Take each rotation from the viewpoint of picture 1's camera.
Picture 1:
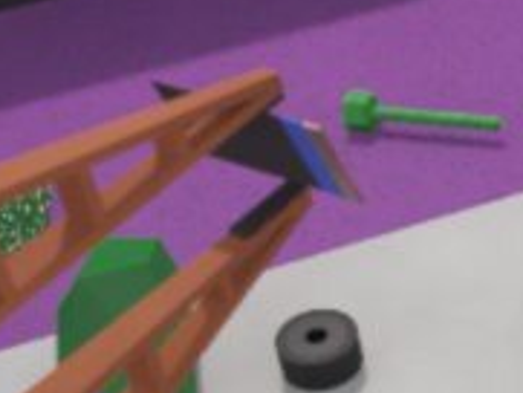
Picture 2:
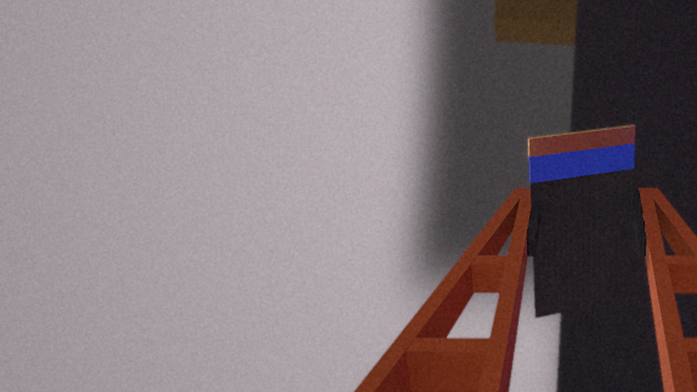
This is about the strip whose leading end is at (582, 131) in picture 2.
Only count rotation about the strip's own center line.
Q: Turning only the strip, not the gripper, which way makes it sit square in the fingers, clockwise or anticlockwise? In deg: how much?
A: 17 deg clockwise
